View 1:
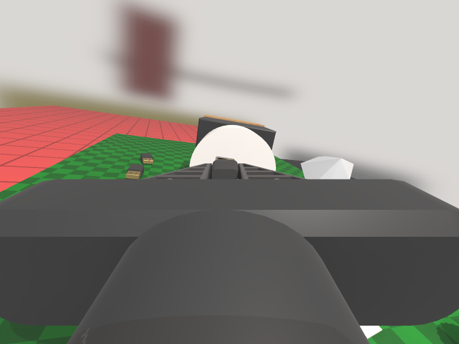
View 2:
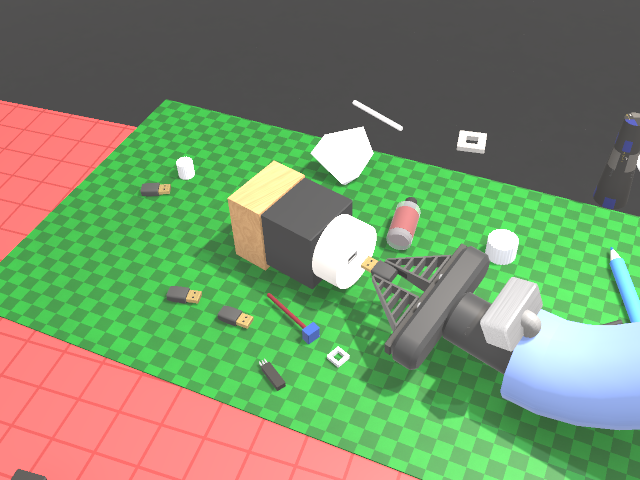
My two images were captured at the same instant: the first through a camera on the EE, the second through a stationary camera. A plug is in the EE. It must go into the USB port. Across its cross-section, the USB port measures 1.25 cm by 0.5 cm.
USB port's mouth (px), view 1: (224, 162)
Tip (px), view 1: (225, 162)
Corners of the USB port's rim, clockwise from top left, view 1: (216, 157), (233, 160), (232, 166), (215, 163)
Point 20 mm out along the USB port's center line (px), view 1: (224, 169)
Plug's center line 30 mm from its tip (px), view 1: (224, 176)
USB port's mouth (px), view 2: (352, 257)
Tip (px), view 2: (364, 261)
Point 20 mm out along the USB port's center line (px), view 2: (370, 266)
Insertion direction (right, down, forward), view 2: [-0.80, -0.41, 0.45]
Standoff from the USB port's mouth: 13.6 mm
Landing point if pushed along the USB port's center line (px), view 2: (352, 255)
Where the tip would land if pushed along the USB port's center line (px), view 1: (225, 158)

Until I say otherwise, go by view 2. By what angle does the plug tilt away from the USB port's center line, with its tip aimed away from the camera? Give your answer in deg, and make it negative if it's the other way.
1

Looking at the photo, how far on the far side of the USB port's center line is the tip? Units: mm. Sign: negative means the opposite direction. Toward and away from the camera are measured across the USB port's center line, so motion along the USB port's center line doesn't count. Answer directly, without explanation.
-2.4

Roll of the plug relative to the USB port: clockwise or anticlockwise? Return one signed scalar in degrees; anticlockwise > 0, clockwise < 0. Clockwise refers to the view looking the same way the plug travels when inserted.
10

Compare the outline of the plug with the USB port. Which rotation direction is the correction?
Clockwise
